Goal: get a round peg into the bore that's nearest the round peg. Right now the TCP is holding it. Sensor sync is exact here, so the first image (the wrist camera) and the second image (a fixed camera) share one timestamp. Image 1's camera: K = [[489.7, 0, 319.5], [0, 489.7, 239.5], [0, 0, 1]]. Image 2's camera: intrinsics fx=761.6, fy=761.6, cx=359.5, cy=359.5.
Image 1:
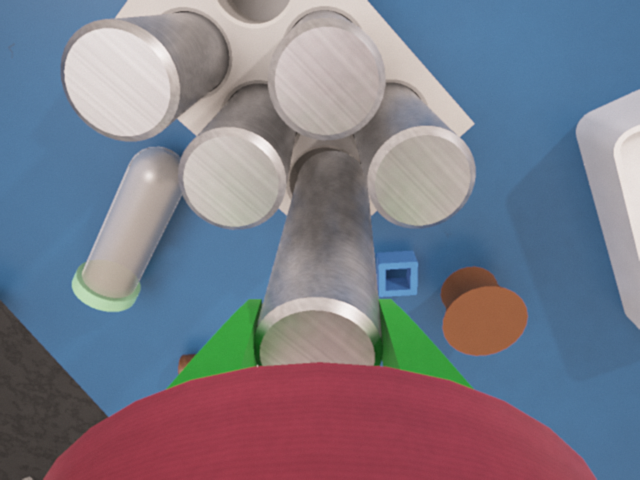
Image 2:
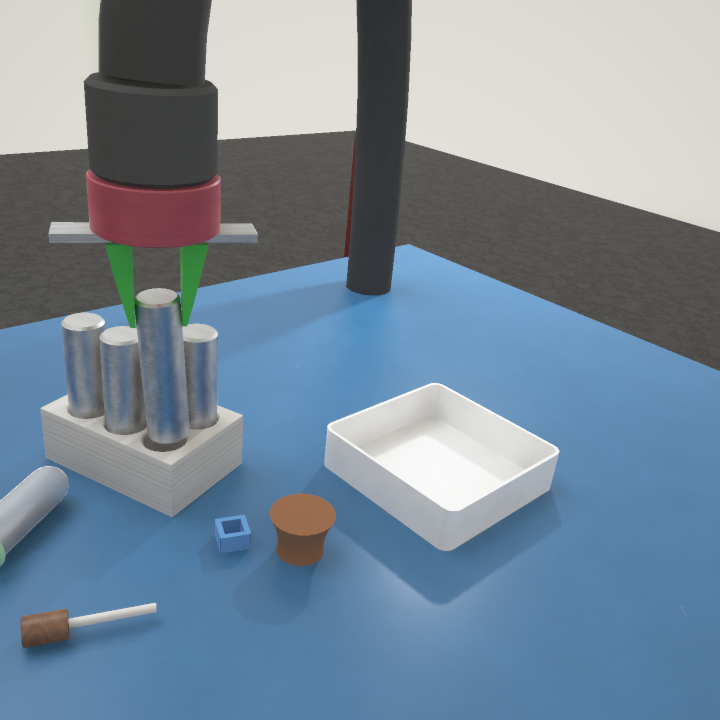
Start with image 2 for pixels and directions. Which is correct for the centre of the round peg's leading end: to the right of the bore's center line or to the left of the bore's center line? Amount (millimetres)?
Right, 3.0 mm
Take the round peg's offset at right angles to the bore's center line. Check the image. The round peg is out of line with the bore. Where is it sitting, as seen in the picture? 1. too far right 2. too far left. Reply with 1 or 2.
1
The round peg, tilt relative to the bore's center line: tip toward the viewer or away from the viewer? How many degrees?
Away, 1.5°
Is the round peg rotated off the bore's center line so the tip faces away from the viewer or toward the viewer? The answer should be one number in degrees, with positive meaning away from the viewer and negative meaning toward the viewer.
+1.5
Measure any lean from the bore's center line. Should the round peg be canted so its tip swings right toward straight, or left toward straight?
Left
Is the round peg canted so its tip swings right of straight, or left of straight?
Right
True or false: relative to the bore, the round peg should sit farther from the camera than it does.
False
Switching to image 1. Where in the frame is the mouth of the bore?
[324, 183]
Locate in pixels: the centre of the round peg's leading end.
[332, 183]
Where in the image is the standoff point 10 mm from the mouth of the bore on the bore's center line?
[324, 191]
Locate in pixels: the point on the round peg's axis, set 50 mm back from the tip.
[327, 240]
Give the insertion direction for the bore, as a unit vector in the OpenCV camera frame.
[0.00, -0.44, 0.90]
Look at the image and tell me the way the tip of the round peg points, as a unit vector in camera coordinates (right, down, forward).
[0.05, -0.46, 0.89]
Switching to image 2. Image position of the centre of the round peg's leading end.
[168, 433]
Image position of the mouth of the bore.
[164, 438]
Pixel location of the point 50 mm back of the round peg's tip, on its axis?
[163, 371]
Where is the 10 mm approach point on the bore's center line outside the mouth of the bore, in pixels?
[164, 426]
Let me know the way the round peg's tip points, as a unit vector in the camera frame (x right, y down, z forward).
[-0.05, 0.88, 0.48]
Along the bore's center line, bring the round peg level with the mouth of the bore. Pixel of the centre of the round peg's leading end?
[169, 437]
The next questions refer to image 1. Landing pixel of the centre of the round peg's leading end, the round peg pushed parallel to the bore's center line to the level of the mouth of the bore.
[332, 180]
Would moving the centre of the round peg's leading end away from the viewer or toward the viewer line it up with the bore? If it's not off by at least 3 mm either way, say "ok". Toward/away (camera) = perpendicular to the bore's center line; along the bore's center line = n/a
ok
